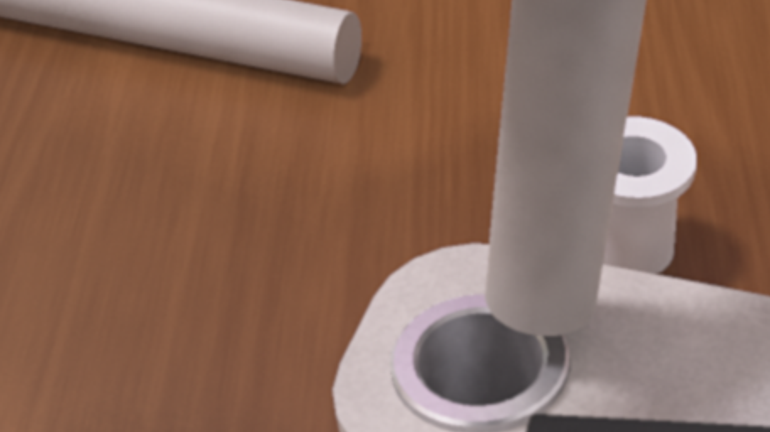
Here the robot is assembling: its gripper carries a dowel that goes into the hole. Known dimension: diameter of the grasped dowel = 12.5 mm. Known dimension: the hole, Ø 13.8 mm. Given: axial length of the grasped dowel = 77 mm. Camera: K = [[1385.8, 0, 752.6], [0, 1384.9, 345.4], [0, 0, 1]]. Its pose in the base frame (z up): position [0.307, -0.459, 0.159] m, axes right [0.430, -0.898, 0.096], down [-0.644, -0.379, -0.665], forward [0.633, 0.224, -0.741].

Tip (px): [541, 298]
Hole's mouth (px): [480, 355]
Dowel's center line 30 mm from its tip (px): [570, 68]
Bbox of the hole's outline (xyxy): [417, 310, 542, 402]
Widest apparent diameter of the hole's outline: 126 px
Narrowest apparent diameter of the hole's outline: 92 px
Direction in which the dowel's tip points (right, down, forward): [-0.20, 0.73, 0.65]
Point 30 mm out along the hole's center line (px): [464, 147]
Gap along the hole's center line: 3.7 mm
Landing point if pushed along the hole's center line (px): [541, 321]
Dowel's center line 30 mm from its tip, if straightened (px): [535, 84]
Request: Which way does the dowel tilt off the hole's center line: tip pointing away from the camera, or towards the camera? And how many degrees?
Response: Towards, 5 deg
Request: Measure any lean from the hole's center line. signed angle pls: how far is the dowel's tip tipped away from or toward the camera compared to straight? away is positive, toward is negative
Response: -5°
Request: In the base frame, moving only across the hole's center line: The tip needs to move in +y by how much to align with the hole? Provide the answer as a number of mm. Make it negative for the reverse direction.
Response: 3.1
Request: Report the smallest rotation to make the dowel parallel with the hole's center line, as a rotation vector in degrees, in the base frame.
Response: [-3, -8, 0]
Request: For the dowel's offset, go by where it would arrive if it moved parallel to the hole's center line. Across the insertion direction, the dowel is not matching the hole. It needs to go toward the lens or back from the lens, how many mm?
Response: Toward the lens, 4.7 mm.
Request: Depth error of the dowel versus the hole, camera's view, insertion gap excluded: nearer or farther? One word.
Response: farther
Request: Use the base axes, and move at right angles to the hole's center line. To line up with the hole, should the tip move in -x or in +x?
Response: -x
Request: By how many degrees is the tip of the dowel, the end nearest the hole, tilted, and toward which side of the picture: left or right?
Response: 7° to the left
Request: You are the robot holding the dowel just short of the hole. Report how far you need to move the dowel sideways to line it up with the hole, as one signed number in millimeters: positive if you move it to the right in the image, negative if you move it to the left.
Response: -7.0 mm
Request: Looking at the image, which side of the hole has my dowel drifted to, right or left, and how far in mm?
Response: Right, 7.0 mm
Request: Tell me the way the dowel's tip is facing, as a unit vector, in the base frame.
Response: [-0.15, 0.04, -0.99]
